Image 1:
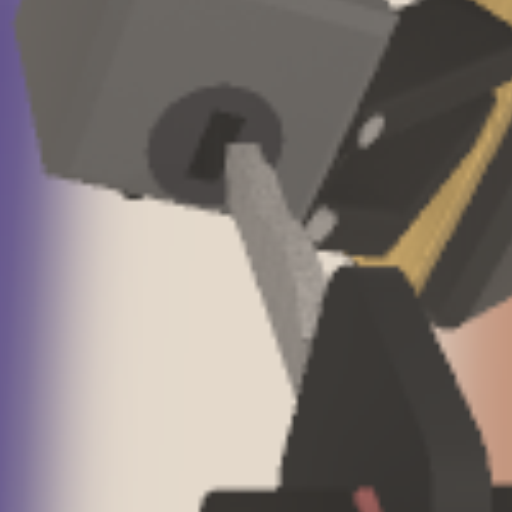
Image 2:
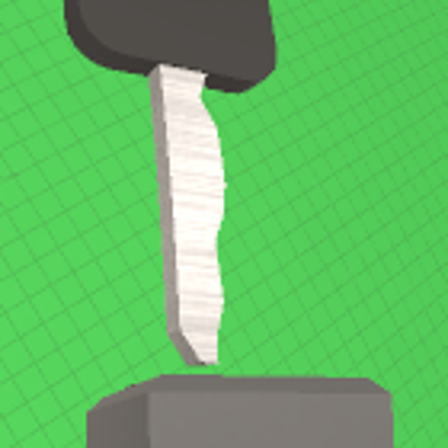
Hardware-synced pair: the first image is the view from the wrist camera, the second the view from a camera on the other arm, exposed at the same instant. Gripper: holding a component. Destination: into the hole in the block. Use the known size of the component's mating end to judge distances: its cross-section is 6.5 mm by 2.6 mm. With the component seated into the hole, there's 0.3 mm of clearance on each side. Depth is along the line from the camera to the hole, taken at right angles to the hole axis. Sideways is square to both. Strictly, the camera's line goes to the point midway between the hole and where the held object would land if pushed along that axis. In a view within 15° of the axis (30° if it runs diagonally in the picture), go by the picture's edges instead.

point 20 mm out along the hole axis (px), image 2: [178, 190]
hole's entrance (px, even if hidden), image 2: [187, 387]
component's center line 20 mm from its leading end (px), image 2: [190, 168]
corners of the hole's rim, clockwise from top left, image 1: [213, 109], [246, 117], [217, 183], [184, 176]
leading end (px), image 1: [241, 152]
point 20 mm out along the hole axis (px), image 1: [267, 281]
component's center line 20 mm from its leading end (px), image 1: [293, 288]
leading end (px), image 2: [202, 364]
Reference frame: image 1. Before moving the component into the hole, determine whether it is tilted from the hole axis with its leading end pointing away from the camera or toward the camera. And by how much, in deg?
1 degree away
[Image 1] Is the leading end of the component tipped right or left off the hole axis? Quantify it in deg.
1 degree right
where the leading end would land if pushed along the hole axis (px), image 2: [203, 385]
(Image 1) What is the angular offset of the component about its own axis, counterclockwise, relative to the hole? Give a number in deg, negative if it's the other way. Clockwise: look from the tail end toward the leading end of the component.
13
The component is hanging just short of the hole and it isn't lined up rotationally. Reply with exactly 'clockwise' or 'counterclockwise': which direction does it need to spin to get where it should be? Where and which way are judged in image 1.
clockwise
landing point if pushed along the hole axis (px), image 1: [236, 140]
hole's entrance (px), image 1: [215, 146]
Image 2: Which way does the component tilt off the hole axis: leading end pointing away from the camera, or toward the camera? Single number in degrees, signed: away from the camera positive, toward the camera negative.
-1
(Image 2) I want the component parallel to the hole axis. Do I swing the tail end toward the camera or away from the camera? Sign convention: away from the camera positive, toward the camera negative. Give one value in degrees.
-1
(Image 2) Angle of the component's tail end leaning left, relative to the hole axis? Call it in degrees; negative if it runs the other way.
0
